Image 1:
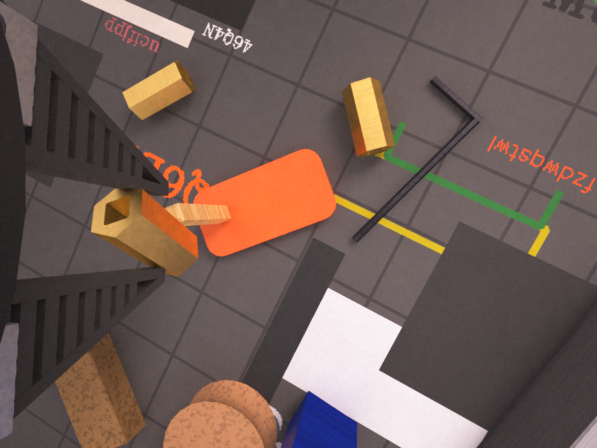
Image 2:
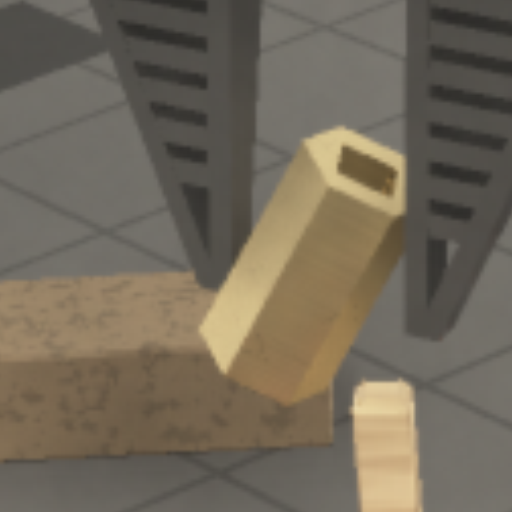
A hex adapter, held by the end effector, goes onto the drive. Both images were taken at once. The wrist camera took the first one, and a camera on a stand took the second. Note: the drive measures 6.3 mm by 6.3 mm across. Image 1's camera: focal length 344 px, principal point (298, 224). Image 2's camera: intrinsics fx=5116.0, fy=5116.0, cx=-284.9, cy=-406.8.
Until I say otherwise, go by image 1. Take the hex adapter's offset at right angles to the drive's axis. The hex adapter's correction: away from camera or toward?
Away from the camera.

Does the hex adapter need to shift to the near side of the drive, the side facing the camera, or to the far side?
far
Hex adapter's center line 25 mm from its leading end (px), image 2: (358, 187)
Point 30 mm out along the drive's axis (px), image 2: (361, 140)

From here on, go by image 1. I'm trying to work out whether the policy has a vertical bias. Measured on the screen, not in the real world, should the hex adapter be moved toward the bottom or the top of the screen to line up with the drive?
Top

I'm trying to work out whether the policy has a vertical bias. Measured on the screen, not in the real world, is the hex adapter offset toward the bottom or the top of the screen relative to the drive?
Bottom
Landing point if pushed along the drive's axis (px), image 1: (184, 253)
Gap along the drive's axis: 4 mm
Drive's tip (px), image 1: (170, 215)
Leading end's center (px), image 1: (178, 254)

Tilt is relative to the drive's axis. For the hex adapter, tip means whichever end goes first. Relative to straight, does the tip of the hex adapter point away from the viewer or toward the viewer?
toward
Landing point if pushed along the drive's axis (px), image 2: (264, 392)
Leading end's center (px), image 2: (261, 361)
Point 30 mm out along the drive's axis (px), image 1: (101, 216)
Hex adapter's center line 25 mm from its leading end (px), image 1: (123, 214)
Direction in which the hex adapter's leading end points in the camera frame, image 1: [0.25, 0.47, 0.85]
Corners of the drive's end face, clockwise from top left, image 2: (359, 379), (406, 378), (403, 399), (356, 400)

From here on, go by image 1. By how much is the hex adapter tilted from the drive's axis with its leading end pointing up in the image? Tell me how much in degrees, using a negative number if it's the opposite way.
-30
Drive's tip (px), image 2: (381, 389)

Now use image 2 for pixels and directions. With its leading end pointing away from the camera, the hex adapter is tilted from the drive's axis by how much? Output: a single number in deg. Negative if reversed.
9
